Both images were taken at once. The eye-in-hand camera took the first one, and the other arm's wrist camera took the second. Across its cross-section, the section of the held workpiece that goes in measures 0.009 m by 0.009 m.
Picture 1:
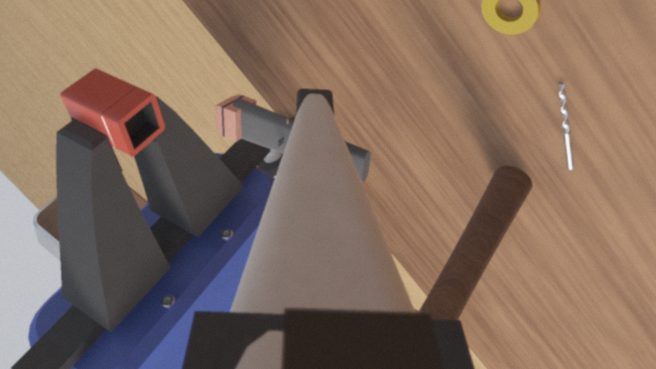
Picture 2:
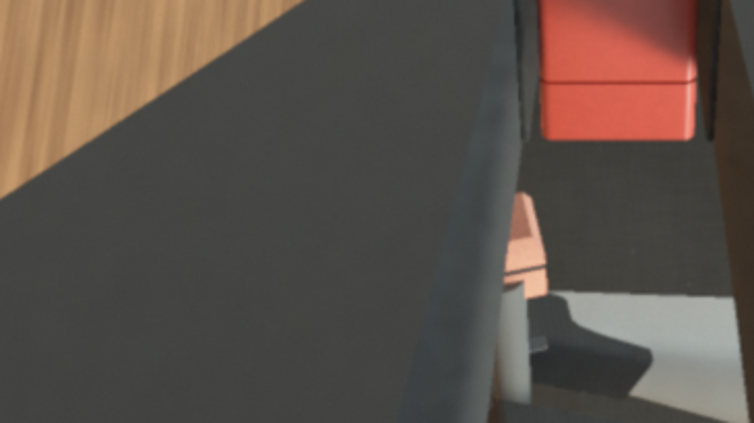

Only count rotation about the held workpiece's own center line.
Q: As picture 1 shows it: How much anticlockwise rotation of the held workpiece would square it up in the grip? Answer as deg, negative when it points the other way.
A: 0
